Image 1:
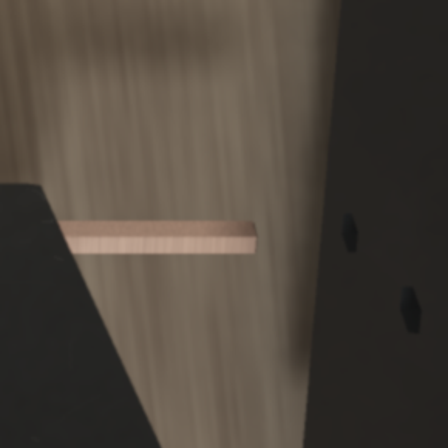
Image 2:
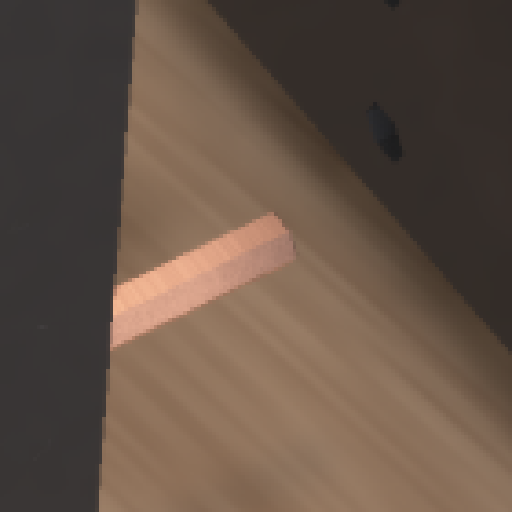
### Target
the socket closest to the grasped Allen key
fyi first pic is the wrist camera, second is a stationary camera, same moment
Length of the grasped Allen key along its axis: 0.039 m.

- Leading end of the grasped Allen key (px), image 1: x=253, y=236
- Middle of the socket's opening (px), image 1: x=349, y=232
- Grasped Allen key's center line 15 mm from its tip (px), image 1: x=125, y=236
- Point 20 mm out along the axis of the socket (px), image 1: x=174, y=232
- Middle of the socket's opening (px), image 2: x=384, y=133
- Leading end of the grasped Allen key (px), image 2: x=284, y=236
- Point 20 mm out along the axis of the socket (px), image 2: x=143, y=248
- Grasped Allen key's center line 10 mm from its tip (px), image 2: x=162, y=295
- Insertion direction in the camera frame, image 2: [0.83, -0.43, 0.36]
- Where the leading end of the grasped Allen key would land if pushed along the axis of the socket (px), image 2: x=401, y=179
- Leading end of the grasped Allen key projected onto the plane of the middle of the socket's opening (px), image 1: x=338, y=236

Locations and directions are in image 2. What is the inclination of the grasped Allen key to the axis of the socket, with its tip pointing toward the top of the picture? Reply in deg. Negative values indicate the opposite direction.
0

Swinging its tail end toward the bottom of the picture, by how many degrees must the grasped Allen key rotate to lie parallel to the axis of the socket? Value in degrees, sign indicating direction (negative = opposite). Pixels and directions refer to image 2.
0

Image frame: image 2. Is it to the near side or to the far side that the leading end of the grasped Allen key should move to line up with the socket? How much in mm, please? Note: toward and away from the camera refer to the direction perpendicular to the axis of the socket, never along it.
1 mm to the near side

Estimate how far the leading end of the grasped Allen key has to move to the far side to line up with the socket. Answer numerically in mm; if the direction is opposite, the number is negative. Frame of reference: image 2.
-1

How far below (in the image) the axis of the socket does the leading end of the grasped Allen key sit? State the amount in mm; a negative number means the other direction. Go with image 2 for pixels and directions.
4

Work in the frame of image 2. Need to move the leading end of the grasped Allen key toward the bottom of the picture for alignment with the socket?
No
